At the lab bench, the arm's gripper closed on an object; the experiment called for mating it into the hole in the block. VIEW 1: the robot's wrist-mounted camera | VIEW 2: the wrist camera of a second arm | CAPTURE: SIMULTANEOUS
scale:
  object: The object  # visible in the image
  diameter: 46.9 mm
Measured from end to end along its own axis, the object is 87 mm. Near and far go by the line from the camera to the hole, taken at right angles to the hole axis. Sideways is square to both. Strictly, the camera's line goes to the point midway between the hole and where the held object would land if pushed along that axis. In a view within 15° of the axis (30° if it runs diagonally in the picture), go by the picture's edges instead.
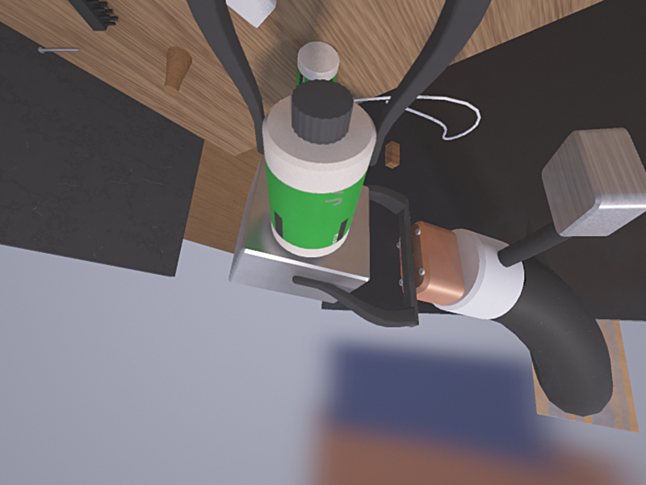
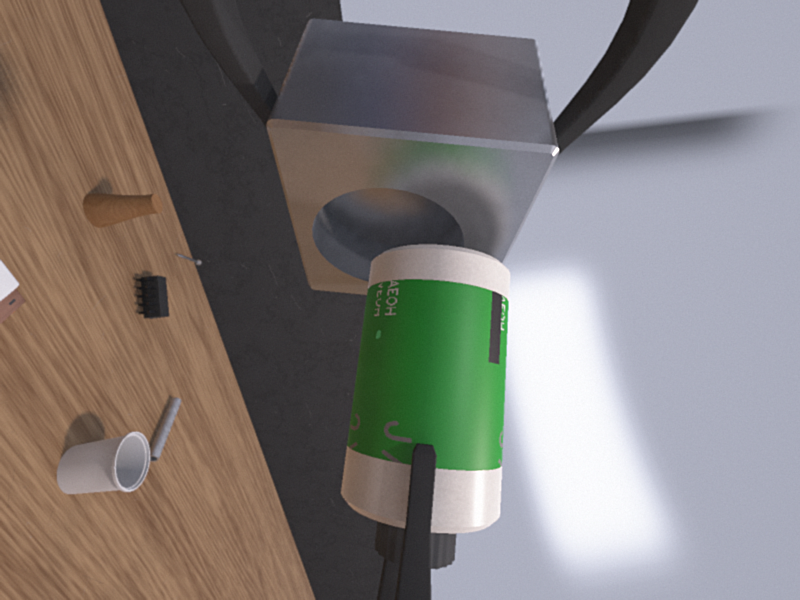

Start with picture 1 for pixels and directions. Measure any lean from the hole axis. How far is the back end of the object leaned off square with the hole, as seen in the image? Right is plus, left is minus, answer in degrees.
-16°
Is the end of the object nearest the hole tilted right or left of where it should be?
right
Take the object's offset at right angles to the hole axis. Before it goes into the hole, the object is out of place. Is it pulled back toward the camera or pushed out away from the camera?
Pulled back
